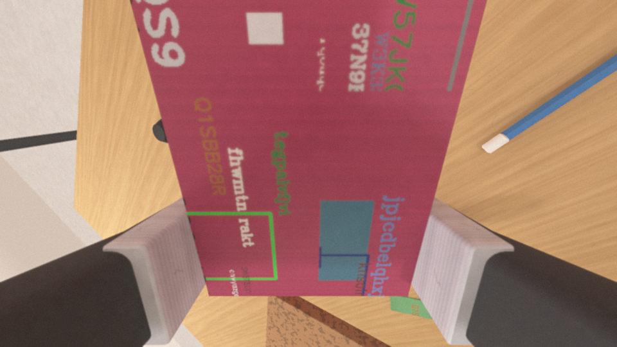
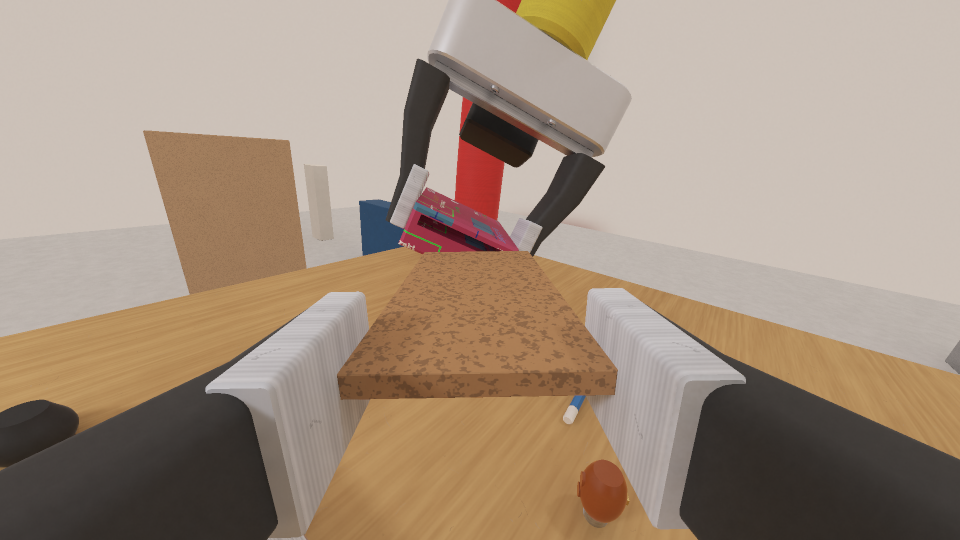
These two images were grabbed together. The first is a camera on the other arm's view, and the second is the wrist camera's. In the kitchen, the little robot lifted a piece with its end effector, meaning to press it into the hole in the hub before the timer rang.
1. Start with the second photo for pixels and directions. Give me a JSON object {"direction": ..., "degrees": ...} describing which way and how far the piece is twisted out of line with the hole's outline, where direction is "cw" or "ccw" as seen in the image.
{"direction": "ccw", "degrees": 27}

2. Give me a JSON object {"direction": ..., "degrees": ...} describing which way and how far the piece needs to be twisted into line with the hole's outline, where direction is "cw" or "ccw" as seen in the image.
{"direction": "cw", "degrees": 27}

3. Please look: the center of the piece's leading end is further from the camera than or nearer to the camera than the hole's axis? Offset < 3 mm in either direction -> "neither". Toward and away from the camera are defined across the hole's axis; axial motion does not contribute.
further

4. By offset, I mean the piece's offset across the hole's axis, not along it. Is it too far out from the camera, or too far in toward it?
Too far out from the camera, 4.5 mm.

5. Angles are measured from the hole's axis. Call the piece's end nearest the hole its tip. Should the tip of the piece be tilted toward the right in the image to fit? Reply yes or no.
no

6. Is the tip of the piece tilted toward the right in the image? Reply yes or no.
yes

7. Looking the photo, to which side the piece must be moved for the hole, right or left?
Left

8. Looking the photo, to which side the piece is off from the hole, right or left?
Right

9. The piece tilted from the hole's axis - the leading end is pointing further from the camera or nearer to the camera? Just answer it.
further

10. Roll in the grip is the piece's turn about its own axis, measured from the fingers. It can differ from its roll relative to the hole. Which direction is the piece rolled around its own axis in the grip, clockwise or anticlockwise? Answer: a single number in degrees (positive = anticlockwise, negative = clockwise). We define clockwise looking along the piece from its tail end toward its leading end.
0
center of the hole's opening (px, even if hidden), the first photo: (306, 279)
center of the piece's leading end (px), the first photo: (324, 316)
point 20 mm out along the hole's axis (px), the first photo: (306, 317)
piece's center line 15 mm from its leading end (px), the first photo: (319, 341)
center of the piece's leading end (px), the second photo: (476, 256)
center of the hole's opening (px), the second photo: (462, 239)
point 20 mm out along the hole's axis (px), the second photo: (464, 249)
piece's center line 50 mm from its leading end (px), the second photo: (476, 292)
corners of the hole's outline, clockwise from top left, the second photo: (421, 214), (506, 252), (501, 262), (416, 224)
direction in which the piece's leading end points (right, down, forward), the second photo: [-0.01, -0.27, 0.96]
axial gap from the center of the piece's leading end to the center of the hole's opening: 20.5 mm
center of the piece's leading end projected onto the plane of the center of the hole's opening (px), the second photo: (473, 245)
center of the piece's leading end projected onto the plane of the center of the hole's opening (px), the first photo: (325, 277)
